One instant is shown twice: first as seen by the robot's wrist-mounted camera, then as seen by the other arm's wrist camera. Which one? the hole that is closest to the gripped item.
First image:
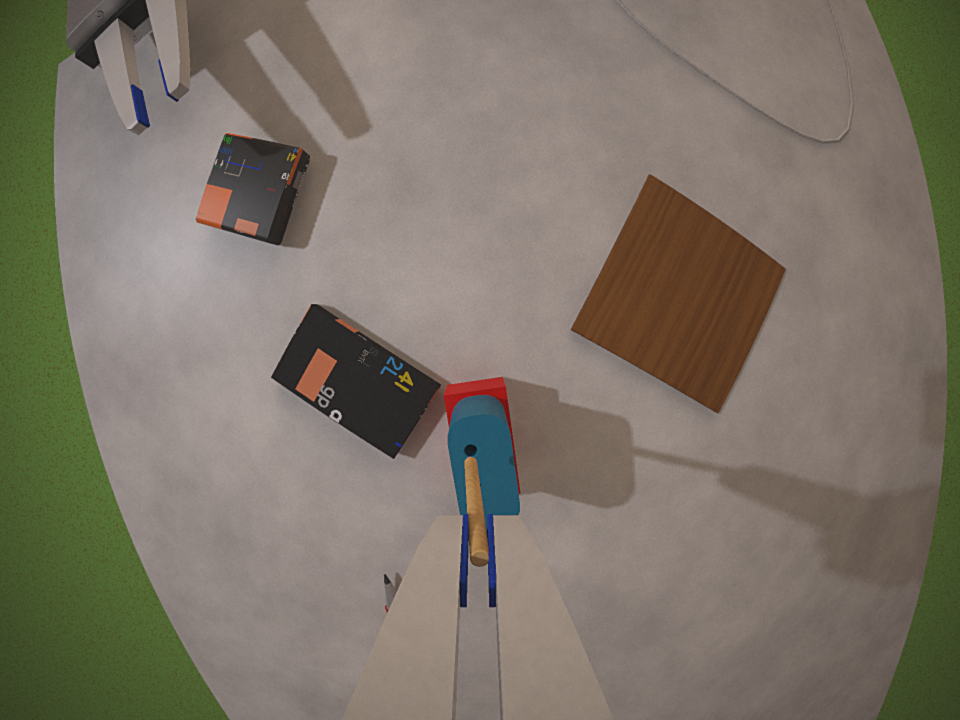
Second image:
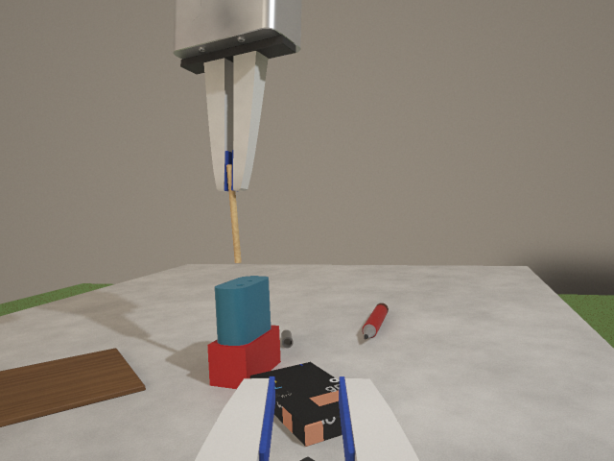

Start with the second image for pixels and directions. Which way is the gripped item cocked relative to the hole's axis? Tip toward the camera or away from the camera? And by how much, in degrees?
Toward, 1 degree

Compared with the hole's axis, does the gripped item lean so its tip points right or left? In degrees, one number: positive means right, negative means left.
+2

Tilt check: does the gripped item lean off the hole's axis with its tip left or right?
Right

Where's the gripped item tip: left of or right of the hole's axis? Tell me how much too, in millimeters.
Left, 0.5 mm

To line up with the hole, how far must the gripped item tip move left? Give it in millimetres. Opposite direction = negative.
-0.5
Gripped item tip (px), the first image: [470, 462]
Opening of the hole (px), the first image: [470, 451]
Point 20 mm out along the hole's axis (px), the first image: [470, 468]
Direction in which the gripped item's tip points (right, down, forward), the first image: [-0.05, -0.13, 0.99]
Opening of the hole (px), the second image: [239, 285]
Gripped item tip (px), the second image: [238, 262]
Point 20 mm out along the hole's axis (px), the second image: [238, 257]
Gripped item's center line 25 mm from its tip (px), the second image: [235, 227]
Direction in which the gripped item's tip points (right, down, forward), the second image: [0.08, 1.00, 0.05]
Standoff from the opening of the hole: 16.0 mm
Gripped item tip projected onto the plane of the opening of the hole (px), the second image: [239, 285]
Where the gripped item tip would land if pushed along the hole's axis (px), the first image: [471, 449]
